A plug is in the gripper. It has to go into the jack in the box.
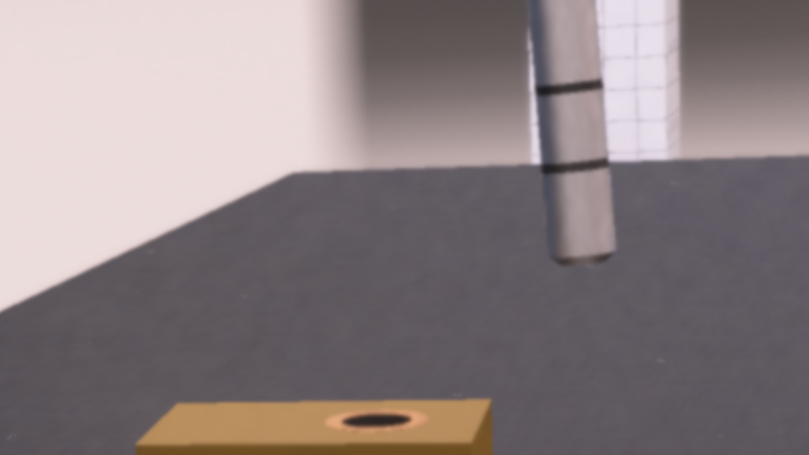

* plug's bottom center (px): [582, 262]
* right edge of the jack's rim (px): [412, 419]
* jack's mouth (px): [376, 420]
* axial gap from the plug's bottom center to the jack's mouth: 12 mm
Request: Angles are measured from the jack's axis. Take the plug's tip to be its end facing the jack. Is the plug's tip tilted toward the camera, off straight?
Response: Yes.
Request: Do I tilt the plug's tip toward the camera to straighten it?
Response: No.
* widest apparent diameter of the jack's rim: 71 px
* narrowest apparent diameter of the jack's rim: 15 px
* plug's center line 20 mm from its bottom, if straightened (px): [578, 55]
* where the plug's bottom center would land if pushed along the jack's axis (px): [585, 381]
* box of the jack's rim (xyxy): [341, 413, 412, 428]
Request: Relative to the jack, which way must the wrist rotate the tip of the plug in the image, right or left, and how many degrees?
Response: Left, 3 degrees
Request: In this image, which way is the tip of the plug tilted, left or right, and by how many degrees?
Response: Right, 3 degrees
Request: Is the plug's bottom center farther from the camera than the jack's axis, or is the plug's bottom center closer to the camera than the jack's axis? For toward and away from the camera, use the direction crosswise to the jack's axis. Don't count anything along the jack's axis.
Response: farther
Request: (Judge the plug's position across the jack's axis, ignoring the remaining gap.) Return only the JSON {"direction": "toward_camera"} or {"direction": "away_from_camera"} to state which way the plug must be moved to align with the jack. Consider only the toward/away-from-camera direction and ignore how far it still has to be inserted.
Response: {"direction": "toward_camera"}
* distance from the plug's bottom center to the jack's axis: 25 mm
